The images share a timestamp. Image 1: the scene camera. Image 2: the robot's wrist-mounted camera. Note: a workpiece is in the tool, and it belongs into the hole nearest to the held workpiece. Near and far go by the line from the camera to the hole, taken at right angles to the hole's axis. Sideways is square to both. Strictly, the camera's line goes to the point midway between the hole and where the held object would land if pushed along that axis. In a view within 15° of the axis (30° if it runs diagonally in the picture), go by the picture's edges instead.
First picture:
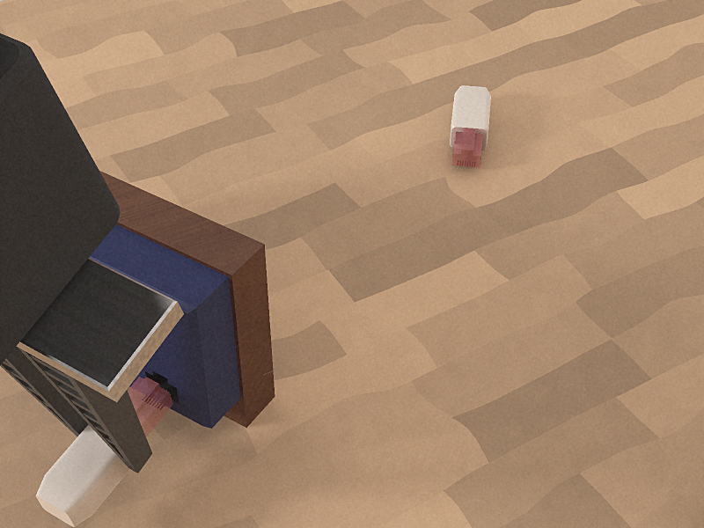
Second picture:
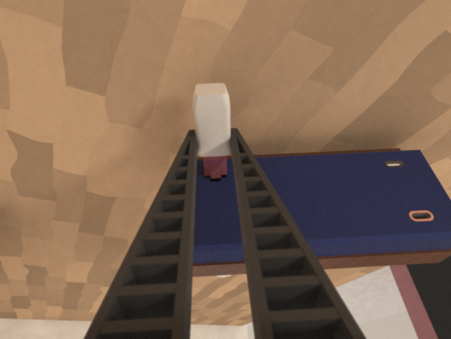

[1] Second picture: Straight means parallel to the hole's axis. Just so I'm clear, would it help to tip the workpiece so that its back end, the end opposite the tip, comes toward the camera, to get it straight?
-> Yes

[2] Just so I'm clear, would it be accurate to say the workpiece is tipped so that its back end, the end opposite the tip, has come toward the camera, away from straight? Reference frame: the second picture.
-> No

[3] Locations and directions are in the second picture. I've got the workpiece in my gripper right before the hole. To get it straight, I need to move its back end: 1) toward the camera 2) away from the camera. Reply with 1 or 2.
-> 1
